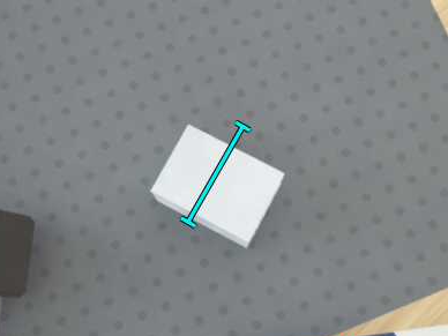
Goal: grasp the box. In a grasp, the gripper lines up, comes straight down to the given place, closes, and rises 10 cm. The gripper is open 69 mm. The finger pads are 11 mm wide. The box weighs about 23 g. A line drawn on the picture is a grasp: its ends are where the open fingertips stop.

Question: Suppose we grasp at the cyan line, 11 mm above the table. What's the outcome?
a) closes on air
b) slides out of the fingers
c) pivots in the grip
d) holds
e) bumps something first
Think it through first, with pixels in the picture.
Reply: Open fingertips: (188, 222) and (242, 126)
Way in: clear.
The fingers overlap it by 21 mm from their tips.
Width at the pads: 45 mm
Once gripped, the pads press on it head-on.
Weight: about 23 g
Center of mass: (218, 187), 6 mm horizontally from the middle of where it's gripped
The pads can hold that.
Answer: d
